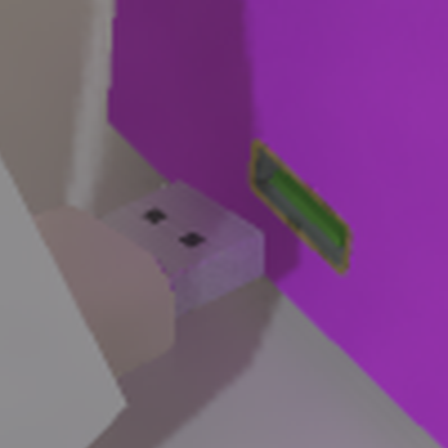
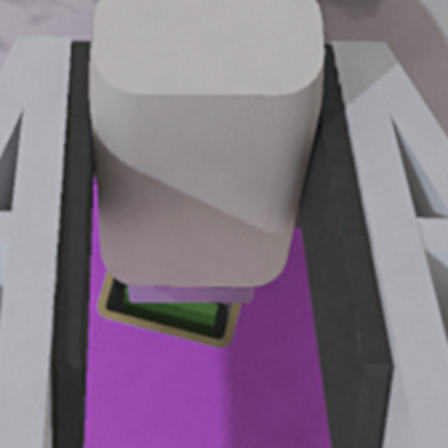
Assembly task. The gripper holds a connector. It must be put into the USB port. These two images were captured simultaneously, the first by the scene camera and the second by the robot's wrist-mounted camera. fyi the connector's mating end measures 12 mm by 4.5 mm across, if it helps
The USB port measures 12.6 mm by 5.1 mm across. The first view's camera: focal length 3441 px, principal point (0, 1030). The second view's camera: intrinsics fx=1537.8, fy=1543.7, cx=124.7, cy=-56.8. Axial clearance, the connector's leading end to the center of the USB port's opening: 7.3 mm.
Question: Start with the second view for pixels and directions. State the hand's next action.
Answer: Tilt the connector's tail end 5 degrees away from the viewer, pivoting on its tip. Roll it 15 degrees clockwise, as seen from its tail end. Shift the connector 1.9 mm to the left and 0.6 mm away from the viewer. Then slide it straight in.
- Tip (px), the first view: (223, 226)
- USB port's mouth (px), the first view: (299, 207)
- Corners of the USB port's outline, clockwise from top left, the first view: (258, 144), (347, 229), (341, 269), (253, 185)
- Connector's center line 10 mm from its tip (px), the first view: (136, 267)
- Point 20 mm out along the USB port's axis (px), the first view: (124, 305)
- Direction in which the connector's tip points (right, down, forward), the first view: [0.80, -0.46, 0.40]
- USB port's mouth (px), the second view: (169, 303)
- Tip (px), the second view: (190, 280)
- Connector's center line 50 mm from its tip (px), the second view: (207, 43)
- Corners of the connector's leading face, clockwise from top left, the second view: (129, 258), (250, 259), (252, 303), (129, 302)
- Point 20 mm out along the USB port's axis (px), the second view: (176, 213)
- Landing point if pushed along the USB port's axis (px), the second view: (187, 310)
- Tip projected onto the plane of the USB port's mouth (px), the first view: (286, 191)
